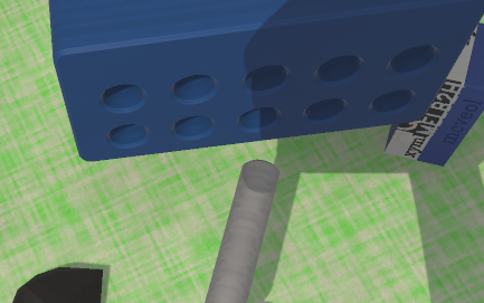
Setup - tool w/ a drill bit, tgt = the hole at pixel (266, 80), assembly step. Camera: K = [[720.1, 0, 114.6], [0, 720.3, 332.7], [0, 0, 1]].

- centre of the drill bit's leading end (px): (261, 168)
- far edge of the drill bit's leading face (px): (262, 176)
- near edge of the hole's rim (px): (264, 68)
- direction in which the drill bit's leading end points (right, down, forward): [0.28, -0.92, 0.27]
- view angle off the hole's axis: 57.0 deg
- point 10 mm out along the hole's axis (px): (272, 120)
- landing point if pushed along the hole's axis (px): (246, 74)
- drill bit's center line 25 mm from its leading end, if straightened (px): (279, 279)
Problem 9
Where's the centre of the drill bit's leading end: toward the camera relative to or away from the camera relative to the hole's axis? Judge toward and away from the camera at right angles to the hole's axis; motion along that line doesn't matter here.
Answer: toward
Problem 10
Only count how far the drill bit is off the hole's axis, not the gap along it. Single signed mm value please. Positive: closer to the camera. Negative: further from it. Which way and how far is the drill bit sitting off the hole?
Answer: 4.2
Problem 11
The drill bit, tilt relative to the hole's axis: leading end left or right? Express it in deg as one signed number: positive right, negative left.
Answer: +20.5
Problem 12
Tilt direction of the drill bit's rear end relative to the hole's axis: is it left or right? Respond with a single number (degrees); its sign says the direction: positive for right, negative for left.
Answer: -20.5
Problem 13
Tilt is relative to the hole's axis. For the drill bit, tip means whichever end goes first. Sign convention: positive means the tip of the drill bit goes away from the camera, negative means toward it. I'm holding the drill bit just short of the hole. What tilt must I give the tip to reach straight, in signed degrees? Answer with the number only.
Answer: -6.6
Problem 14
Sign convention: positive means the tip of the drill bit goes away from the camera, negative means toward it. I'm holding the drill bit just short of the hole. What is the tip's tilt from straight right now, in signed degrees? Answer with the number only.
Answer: 6.6
